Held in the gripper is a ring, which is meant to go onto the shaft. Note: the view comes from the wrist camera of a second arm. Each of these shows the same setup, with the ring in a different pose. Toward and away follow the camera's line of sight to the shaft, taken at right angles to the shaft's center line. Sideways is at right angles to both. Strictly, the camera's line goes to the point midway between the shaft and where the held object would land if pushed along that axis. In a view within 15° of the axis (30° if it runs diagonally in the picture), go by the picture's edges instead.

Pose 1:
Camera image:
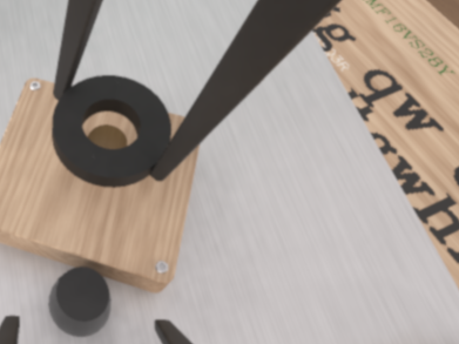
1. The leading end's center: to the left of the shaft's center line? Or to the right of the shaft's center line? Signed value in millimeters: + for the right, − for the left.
0
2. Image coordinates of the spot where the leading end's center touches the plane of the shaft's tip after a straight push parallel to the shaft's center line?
[107, 142]
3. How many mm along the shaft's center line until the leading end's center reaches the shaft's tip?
6 mm

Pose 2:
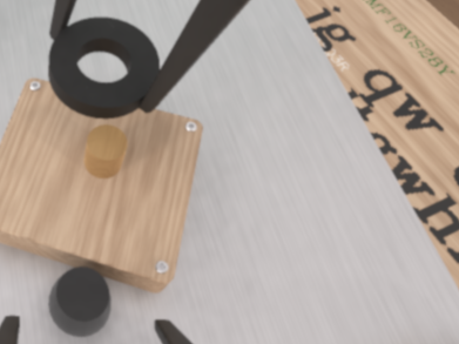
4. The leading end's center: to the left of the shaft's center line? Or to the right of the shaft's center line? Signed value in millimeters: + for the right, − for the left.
-8
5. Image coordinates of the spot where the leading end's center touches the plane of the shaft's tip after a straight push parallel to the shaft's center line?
[99, 82]
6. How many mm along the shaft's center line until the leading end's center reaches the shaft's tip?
7 mm

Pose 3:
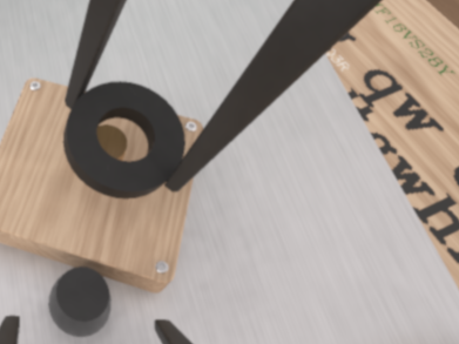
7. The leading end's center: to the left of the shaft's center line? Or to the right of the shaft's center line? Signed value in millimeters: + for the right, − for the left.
5
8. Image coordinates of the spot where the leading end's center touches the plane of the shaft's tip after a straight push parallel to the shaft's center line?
[118, 150]
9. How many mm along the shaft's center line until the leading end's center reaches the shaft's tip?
6 mm

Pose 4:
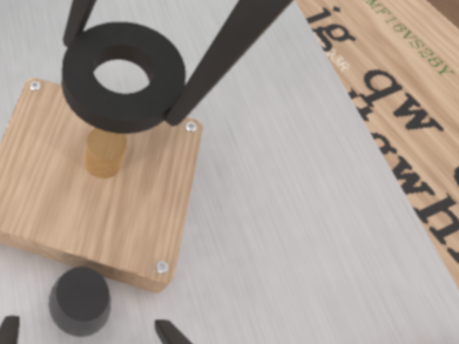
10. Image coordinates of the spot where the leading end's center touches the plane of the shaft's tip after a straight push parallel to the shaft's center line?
[113, 112]
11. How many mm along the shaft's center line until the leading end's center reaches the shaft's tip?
21 mm

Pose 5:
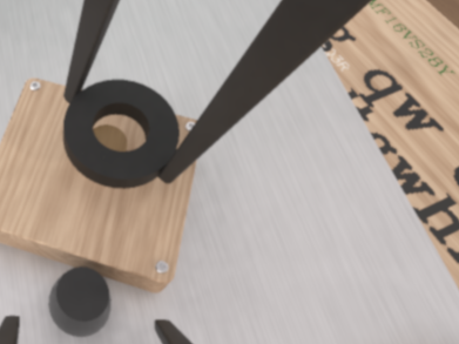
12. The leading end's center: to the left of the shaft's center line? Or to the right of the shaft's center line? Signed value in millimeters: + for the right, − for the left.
4
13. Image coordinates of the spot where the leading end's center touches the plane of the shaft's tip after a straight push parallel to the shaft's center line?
[117, 137]
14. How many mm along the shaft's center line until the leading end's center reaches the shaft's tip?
0 mm

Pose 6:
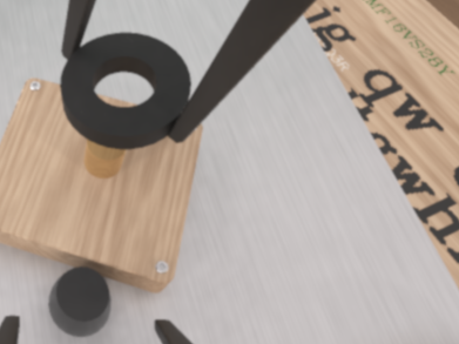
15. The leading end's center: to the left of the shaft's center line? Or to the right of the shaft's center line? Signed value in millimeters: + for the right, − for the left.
2
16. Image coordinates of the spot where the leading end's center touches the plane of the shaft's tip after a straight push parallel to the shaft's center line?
[115, 130]
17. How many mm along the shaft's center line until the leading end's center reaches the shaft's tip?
25 mm

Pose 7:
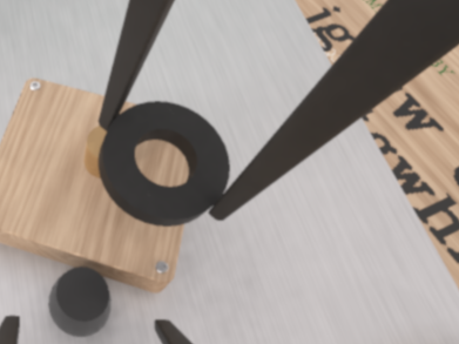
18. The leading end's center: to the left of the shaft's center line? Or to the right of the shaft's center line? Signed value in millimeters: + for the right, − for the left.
21
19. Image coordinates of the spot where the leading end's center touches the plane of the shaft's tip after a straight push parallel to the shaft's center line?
[153, 179]
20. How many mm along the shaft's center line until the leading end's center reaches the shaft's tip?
11 mm
